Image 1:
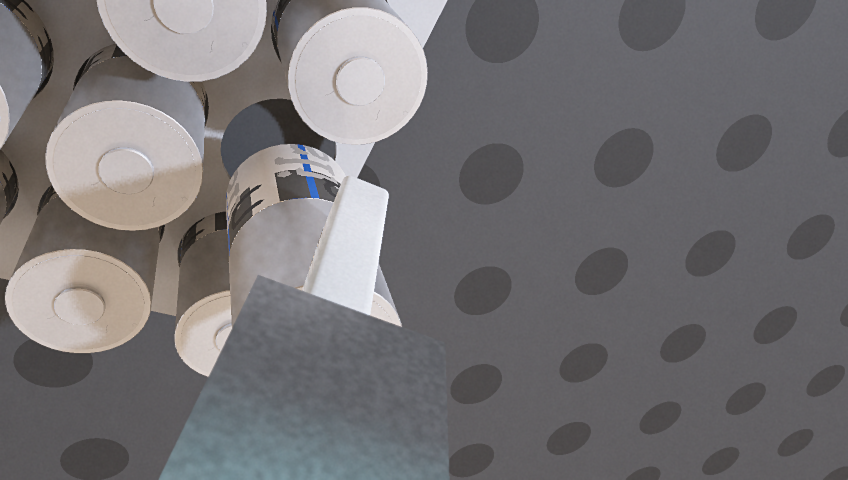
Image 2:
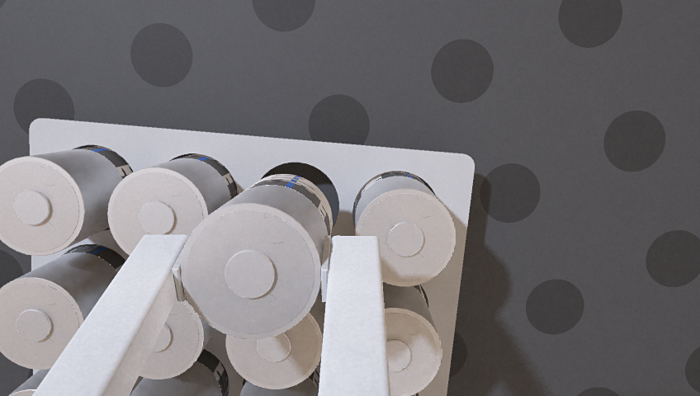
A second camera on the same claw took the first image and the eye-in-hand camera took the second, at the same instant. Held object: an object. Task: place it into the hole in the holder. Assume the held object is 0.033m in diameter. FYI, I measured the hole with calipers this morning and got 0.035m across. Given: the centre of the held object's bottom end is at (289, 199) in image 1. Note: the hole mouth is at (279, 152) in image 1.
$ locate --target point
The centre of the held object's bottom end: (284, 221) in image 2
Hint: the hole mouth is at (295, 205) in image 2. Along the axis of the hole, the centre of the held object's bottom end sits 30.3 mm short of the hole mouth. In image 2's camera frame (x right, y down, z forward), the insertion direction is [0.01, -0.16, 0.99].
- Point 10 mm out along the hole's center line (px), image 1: (282, 167)
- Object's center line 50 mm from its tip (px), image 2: (258, 260)
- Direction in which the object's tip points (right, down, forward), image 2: [0.01, -0.16, 0.99]
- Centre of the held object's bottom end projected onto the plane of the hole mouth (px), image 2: (294, 205)
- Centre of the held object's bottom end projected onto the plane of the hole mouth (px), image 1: (280, 152)
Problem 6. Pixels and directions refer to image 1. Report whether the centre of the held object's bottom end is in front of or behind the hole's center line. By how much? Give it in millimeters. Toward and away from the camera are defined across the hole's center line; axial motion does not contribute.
In front, 0.3 mm
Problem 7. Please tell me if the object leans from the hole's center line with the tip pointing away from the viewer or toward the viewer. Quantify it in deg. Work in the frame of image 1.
0°
